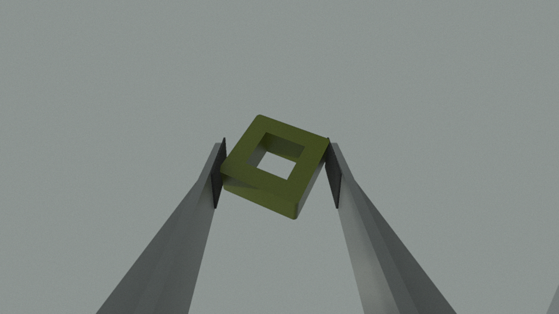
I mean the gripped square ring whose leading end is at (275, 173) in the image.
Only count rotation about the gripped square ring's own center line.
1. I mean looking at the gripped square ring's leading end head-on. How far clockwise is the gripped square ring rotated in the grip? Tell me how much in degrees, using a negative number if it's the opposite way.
-26
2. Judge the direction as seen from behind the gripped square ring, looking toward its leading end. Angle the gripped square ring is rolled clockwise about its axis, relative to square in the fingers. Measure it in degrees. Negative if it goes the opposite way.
+26
